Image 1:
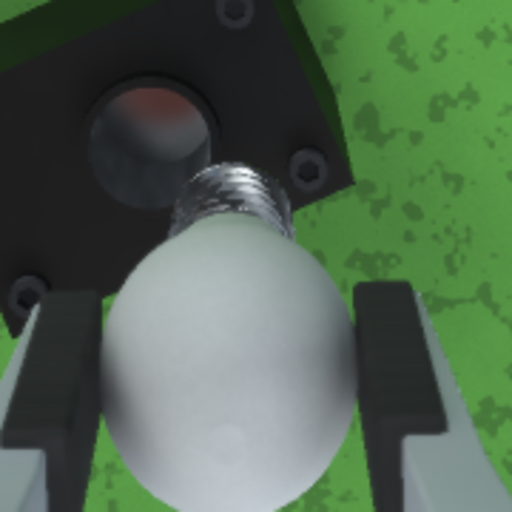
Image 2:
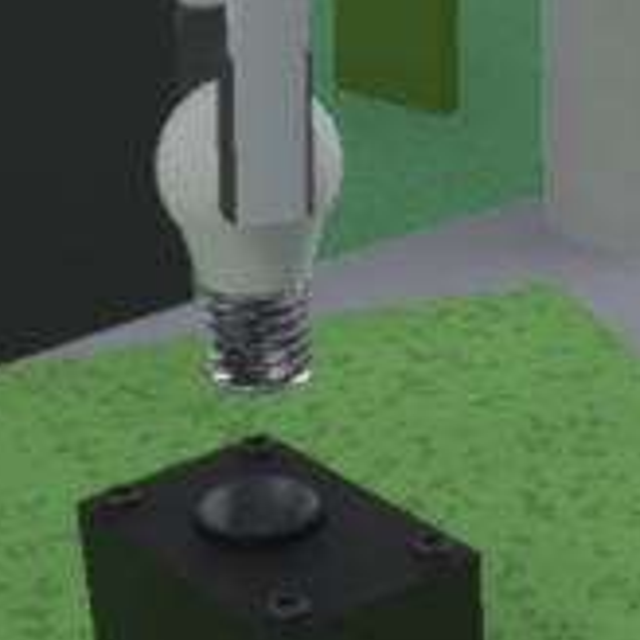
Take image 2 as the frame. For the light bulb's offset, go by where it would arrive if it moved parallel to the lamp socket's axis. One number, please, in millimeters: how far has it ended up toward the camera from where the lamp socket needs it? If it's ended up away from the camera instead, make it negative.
-13.0 mm
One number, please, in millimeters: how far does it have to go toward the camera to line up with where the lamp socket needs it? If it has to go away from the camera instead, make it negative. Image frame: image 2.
+13.0 mm
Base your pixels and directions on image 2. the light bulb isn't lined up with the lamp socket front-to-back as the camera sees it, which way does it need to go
forward, toward the camera
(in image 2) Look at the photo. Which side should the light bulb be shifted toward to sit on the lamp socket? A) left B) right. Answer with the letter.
A
